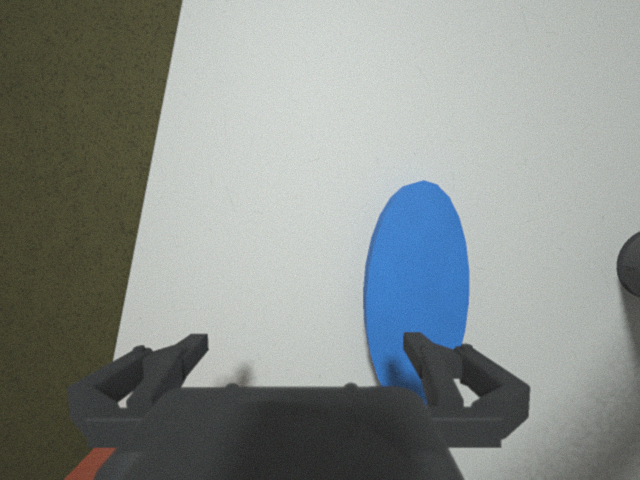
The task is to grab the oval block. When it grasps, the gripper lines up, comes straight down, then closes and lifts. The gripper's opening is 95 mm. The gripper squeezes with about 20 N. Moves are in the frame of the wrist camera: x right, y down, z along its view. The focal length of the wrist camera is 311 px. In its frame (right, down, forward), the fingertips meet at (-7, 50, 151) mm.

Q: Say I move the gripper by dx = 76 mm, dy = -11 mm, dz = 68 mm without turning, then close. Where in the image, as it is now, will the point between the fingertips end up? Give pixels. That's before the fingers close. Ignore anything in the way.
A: (417, 294)

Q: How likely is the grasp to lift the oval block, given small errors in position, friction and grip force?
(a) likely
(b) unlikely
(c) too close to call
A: a
